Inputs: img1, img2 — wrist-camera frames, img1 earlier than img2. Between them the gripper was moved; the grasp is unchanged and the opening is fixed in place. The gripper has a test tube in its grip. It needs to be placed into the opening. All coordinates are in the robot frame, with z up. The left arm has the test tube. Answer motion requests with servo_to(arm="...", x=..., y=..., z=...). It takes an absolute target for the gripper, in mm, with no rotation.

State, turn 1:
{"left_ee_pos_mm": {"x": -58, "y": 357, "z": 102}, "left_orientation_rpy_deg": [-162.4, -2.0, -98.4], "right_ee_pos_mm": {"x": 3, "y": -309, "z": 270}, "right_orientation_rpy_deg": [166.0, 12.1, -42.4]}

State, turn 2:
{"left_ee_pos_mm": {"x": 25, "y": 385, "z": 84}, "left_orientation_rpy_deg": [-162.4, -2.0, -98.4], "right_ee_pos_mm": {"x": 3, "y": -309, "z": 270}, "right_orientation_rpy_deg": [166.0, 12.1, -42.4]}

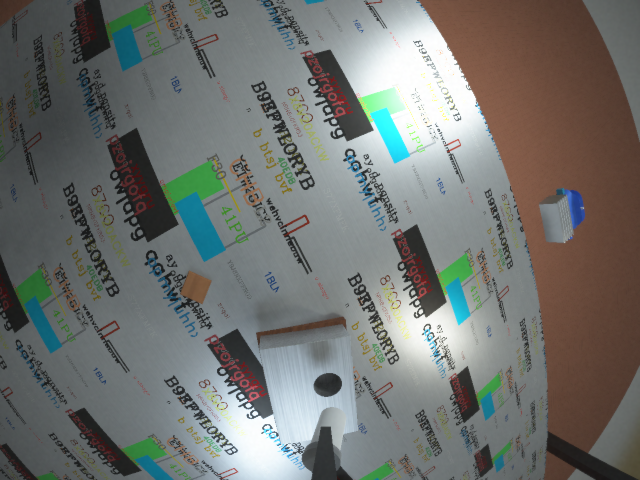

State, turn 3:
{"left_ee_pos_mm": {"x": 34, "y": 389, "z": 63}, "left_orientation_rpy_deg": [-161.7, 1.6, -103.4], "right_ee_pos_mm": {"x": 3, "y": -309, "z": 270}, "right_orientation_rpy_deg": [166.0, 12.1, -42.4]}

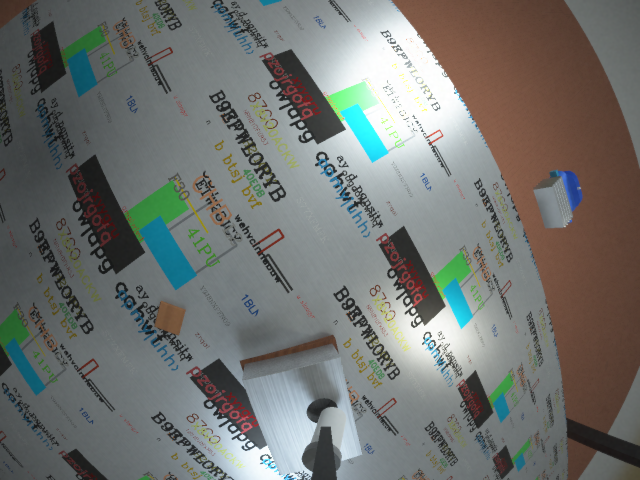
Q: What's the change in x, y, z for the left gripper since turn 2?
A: {"x": 9, "y": 4, "z": -21}
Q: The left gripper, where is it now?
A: {"x": 34, "y": 389, "z": 63}
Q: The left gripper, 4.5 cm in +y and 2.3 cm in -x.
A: servo_to(arm="left", x=11, y=434, z=63)
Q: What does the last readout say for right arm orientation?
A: [166.0, 12.1, -42.4]
